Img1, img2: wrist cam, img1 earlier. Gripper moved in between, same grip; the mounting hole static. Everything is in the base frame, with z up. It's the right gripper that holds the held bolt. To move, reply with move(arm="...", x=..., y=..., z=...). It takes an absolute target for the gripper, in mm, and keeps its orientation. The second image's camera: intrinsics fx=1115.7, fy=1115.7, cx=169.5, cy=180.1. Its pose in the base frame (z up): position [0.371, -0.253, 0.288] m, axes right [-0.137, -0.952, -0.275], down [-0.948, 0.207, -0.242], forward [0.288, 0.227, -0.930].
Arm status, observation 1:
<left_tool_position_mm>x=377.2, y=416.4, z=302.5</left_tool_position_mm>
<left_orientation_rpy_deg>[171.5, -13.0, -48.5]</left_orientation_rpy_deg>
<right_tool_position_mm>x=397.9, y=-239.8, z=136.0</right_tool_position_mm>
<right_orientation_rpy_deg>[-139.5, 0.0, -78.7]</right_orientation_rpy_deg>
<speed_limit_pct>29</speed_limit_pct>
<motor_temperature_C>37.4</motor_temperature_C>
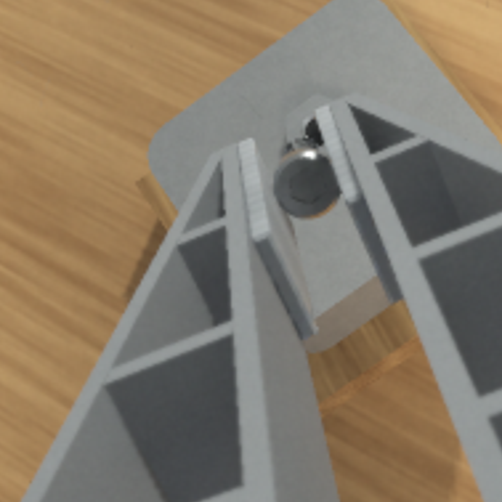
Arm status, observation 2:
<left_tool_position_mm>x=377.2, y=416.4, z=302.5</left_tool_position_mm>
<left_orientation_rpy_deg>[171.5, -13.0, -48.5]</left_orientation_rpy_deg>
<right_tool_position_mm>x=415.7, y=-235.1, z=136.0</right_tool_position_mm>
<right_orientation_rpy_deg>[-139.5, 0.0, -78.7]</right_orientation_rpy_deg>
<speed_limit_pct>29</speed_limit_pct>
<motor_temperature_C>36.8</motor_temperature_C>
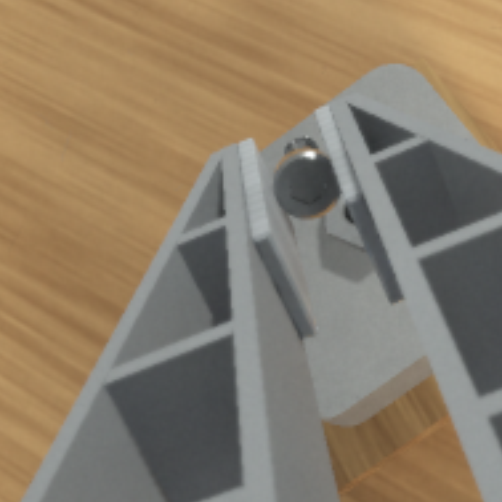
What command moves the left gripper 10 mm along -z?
move(arm="left", x=377.2, y=416.4, z=292.5)
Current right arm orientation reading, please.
[-139.5, 0.0, -78.7]
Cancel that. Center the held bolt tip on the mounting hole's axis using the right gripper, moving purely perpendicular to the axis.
move(arm="right", x=415.6, y=-239.1, z=136.0)
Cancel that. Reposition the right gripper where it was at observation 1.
move(arm="right", x=397.9, y=-239.8, z=136.0)
